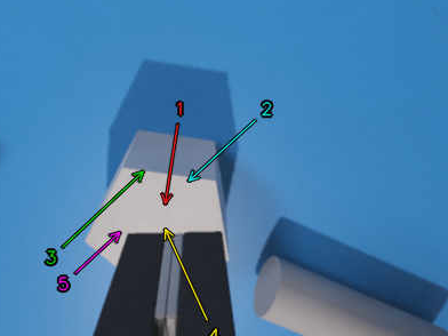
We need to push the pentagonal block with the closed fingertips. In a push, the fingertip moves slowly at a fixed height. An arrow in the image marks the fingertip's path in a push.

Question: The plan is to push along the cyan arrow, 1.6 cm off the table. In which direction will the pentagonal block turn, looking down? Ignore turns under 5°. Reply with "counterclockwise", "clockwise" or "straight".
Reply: straight
